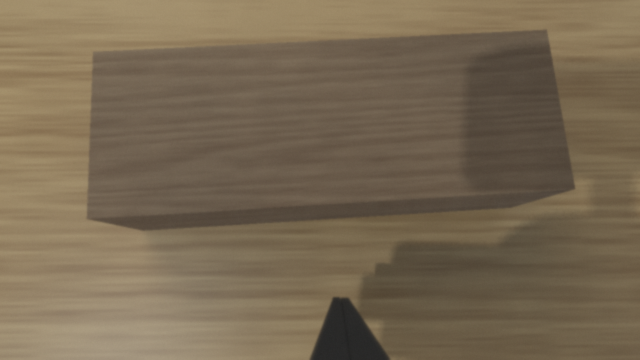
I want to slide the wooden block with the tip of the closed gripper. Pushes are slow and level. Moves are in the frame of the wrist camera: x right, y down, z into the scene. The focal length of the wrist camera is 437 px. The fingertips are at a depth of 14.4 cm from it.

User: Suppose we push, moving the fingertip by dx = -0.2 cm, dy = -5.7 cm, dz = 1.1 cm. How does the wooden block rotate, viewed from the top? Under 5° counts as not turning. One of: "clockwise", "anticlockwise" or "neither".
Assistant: neither

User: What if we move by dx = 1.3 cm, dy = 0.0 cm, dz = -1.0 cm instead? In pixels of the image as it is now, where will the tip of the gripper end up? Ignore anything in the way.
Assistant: [383, 329]
